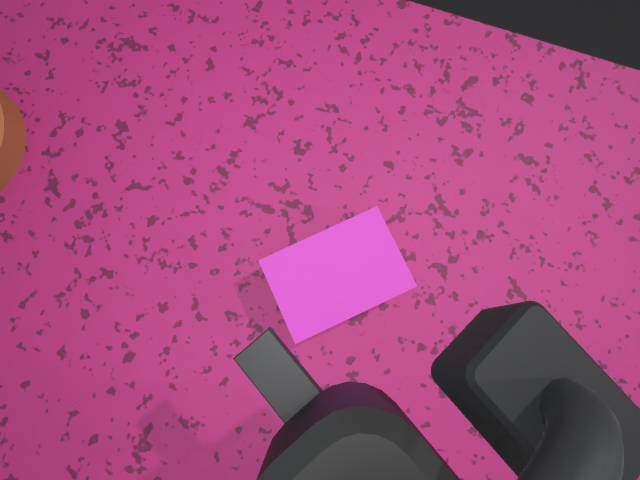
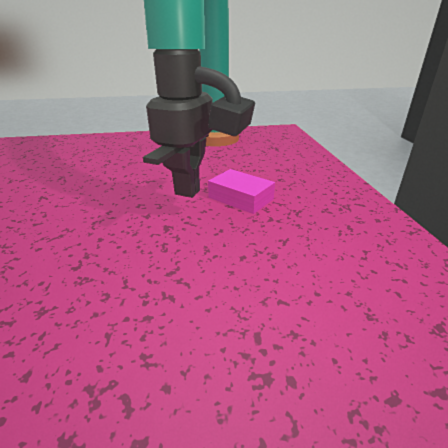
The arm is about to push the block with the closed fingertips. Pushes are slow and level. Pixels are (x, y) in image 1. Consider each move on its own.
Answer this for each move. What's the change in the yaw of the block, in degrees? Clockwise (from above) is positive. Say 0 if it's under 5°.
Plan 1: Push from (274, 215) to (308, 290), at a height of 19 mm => -38
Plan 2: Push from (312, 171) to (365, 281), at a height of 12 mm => 39
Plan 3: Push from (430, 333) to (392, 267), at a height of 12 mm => -27
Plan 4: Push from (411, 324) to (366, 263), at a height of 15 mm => -34
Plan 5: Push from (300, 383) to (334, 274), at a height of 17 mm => 24
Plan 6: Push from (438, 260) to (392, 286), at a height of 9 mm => 12
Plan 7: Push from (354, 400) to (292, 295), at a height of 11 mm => 43
